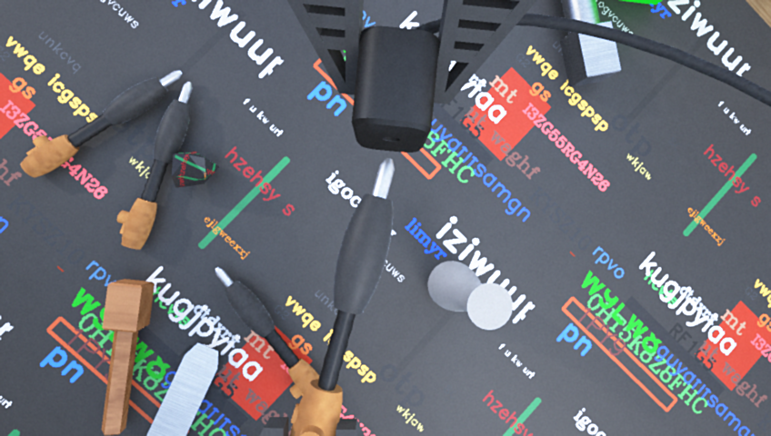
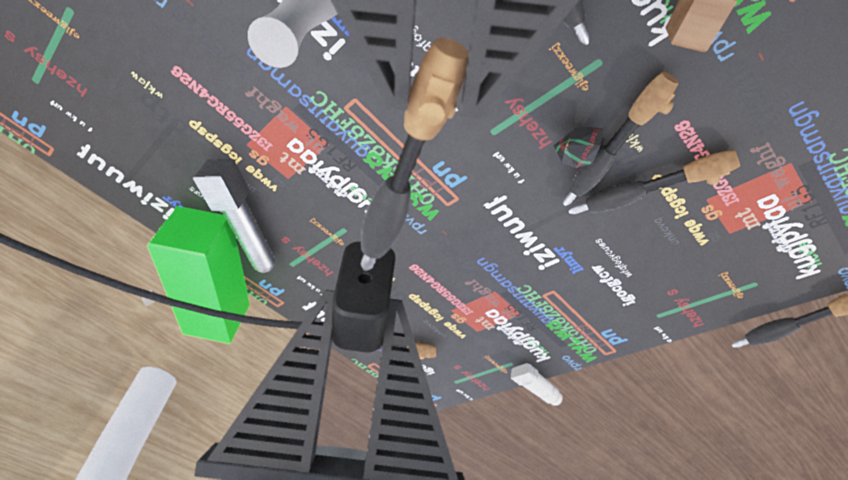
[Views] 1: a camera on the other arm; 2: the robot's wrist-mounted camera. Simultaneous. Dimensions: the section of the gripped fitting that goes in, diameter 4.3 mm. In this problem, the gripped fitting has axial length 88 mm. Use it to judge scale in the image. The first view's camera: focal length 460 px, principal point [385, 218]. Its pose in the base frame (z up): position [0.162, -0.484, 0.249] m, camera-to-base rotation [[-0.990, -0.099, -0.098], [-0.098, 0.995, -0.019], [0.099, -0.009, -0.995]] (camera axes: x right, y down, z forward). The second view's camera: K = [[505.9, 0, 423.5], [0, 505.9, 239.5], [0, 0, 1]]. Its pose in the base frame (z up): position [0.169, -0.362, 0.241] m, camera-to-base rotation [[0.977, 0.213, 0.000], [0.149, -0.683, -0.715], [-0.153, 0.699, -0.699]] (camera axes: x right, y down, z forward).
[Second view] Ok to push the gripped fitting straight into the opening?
No. Swing the gripped fitting's back end 9.9 deg left, pivoting on its tip. Then slide it straight in.
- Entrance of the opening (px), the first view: [391, 139]
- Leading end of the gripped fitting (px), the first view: [389, 158]
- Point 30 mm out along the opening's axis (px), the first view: [380, 248]
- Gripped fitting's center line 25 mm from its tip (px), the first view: [365, 246]
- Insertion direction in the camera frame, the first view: [0.10, -0.99, 0.04]
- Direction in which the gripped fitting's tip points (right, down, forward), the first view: [0.27, -0.96, 0.04]
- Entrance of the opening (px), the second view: [364, 278]
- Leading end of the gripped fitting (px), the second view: [365, 268]
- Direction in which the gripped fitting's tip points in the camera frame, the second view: [-0.31, 0.63, 0.71]
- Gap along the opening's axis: 5.3 mm
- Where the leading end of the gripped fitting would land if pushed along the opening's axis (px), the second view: [364, 277]
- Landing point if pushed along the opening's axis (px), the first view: [391, 139]
